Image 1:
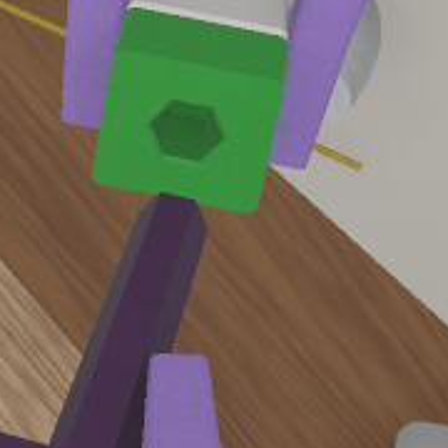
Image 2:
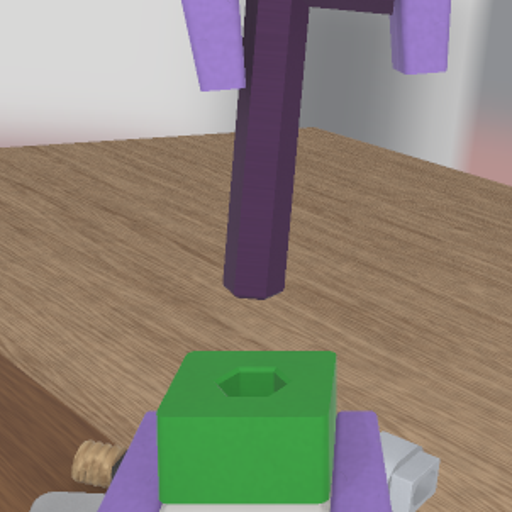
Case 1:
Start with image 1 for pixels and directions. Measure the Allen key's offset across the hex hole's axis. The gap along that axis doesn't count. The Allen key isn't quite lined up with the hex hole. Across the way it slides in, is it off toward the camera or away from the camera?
away
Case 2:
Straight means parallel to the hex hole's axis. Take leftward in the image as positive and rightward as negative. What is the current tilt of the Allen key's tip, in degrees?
-6°
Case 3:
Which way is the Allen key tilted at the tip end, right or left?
Right
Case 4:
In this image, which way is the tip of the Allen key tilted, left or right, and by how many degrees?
Right, 6 degrees
